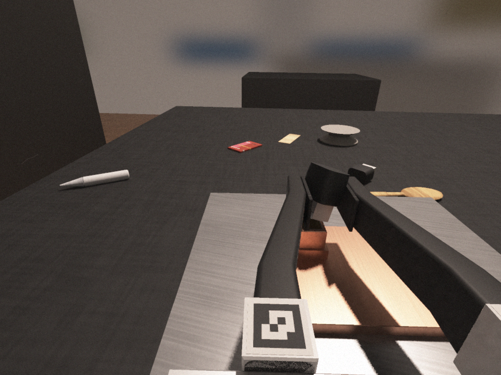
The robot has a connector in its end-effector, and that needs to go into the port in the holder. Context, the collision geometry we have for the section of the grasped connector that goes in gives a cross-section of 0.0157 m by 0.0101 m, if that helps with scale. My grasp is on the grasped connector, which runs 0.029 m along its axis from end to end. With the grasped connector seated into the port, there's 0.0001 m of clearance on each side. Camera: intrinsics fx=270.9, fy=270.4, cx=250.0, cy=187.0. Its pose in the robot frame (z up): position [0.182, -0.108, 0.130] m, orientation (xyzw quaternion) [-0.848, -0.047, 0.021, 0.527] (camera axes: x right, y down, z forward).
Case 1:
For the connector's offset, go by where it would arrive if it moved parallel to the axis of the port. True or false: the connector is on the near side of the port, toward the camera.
False

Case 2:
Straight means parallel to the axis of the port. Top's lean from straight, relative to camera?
16° away from the camera.

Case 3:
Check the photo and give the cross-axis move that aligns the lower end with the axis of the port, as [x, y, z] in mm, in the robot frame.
[-1.4, -1.7, 0.0]

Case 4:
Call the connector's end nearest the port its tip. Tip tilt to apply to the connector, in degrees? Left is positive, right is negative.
-11°

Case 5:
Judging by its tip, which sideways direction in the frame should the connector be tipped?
Right

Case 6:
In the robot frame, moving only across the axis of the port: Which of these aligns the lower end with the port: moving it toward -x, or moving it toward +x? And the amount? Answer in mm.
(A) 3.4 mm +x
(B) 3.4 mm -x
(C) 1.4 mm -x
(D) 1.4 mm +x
C

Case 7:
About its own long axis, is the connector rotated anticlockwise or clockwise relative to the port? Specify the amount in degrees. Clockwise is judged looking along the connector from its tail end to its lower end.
23° anticlockwise

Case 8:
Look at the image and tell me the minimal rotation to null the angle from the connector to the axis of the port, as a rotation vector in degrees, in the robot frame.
[14, -14, 0]

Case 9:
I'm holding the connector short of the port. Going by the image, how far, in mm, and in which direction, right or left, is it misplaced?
1.1 mm, right

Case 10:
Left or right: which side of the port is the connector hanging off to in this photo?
right
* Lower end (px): (312, 215)
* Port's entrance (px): (310, 221)
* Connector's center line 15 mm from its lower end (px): (321, 191)
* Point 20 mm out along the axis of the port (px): (314, 190)
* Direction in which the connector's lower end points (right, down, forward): [-0.27, 0.93, 0.23]
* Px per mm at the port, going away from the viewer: 0.9
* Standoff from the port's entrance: 2.7 mm
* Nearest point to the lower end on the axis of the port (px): (310, 217)
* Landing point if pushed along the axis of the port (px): (312, 219)
